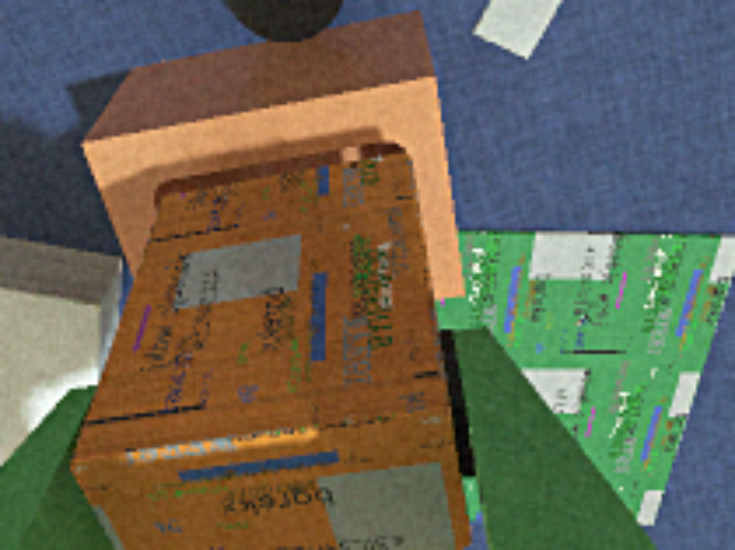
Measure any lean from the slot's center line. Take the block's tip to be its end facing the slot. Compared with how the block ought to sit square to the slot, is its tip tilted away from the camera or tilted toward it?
Toward it
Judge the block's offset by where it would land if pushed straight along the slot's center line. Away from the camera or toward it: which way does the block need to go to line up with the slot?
away
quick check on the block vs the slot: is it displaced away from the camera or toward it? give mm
toward the camera, 10 mm
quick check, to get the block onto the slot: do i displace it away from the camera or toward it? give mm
away from the camera, 10 mm
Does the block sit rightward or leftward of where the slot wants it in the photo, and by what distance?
Rightward, 2 mm
